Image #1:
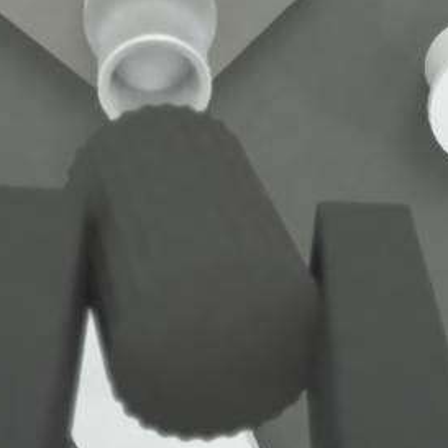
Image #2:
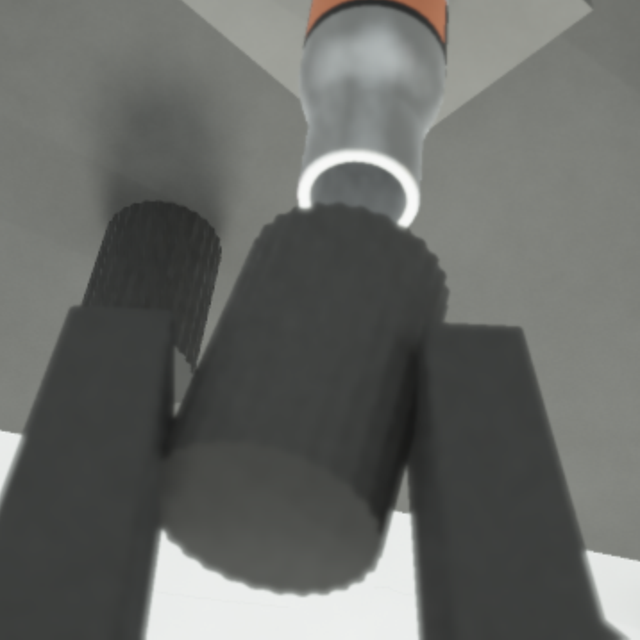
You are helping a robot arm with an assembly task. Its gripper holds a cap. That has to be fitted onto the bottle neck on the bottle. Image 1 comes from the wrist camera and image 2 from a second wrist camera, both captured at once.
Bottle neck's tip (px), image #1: (155, 88)
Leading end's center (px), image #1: (157, 186)
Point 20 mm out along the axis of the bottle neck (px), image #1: (160, 166)
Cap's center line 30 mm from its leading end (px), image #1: (219, 346)
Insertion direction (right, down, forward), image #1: [-0.13, -0.44, 0.89]
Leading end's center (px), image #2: (348, 281)
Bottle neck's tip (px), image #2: (358, 199)
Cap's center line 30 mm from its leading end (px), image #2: (265, 516)
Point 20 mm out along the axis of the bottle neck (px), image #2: (343, 323)
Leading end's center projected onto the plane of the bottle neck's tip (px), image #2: (361, 173)
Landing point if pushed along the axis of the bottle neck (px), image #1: (153, 115)
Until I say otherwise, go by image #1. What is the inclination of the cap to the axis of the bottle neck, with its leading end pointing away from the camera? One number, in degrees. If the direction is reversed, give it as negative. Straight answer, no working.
0
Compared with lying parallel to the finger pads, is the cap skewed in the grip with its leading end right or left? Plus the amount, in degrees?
Left, 14°
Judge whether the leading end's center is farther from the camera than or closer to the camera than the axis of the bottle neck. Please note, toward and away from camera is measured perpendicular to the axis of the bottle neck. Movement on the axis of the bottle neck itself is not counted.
Farther
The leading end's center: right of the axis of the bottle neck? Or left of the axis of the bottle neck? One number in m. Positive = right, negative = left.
-0.0004
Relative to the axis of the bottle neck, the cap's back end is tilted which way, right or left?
Right
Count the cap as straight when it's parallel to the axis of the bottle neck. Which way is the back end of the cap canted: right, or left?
It's canted right.
